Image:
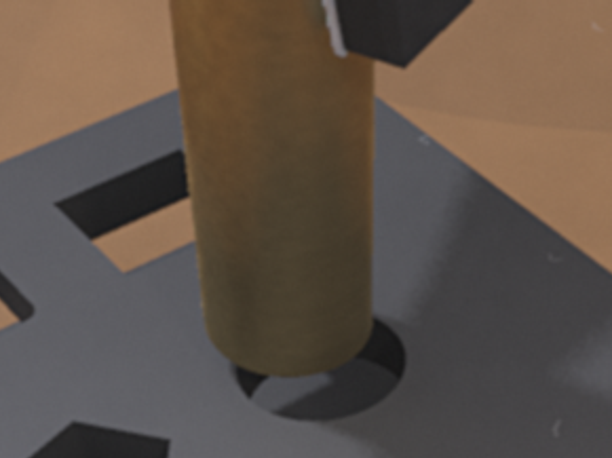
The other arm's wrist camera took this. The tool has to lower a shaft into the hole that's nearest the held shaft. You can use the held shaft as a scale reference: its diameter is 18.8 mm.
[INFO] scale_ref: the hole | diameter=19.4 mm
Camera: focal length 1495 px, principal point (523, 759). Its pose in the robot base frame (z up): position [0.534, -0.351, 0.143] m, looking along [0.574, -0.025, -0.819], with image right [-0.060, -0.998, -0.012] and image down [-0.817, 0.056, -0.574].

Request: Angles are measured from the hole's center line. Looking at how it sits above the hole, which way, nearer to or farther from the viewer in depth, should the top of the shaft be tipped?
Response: Away from the viewer

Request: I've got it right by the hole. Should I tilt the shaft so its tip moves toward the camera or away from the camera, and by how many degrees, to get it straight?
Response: Tip toward the camera, 3.7°

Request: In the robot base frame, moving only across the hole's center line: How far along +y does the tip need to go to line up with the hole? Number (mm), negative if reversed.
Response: -3.4

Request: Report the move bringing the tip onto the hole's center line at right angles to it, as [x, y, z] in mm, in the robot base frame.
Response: [-3.2, -3.4, 0.0]

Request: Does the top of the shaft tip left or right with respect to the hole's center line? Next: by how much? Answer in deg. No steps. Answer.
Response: 5.4 degrees right

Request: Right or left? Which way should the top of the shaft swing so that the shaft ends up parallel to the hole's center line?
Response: Left

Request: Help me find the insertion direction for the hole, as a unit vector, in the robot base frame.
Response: [0.00, 0.00, -1.00]

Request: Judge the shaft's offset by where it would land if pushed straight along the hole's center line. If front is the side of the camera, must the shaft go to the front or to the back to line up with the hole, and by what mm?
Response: To the front, 3.6 mm.

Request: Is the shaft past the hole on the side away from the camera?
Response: Yes

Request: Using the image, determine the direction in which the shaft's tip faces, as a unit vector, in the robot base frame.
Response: [0.05, 0.10, -0.99]

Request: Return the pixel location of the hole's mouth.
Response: (321, 362)

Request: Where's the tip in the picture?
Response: (289, 329)

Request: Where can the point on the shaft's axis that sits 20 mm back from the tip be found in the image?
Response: (281, 178)

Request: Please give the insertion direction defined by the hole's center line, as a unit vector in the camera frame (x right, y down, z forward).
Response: [0.01, 0.57, 0.82]

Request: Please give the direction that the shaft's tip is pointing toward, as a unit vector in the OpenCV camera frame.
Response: [-0.09, 0.53, 0.84]

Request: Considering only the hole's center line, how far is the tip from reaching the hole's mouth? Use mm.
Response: 2.3 mm

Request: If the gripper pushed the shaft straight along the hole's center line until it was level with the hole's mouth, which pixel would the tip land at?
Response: (291, 345)

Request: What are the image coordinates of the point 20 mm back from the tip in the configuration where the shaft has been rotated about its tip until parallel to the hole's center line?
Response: (261, 172)

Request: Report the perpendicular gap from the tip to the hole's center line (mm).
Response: 4.7
